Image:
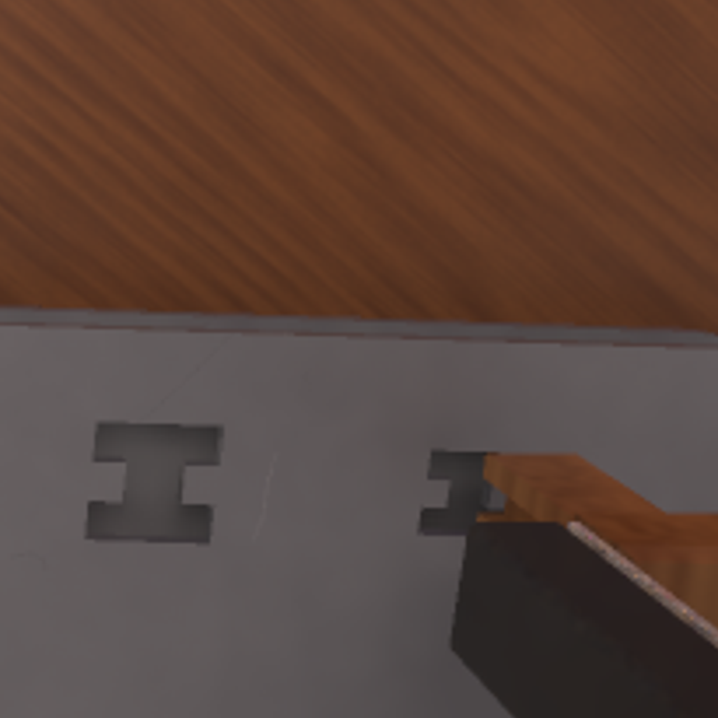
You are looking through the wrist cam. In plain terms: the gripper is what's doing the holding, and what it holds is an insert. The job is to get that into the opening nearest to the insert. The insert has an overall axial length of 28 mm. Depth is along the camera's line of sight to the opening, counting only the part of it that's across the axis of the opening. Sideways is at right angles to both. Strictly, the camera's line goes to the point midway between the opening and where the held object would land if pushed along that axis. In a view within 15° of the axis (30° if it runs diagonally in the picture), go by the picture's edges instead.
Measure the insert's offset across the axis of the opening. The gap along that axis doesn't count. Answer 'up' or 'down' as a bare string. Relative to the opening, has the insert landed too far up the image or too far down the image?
up
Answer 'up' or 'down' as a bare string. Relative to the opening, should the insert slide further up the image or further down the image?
down
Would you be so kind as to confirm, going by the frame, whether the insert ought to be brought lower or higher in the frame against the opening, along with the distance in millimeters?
Lower, 3.3 mm
